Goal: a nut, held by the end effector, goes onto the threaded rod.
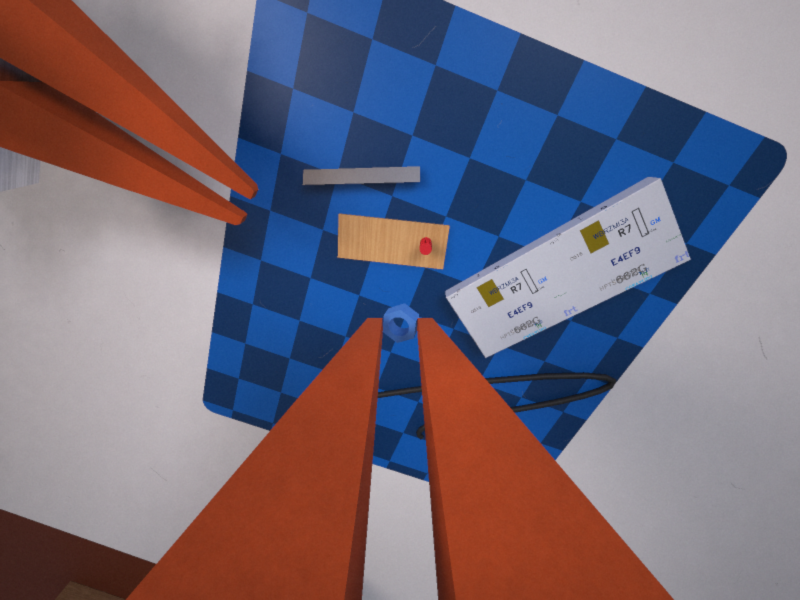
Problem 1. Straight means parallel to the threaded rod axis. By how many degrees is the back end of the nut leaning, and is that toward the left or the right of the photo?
10°, toward the left.
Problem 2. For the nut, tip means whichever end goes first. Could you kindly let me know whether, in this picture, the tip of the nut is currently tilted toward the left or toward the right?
The tip is tilted toward the right.
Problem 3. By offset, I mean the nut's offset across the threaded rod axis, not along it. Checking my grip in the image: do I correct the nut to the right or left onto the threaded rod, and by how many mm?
Right, 8 mm
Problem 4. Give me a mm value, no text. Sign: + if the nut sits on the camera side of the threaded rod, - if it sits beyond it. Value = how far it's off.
-7
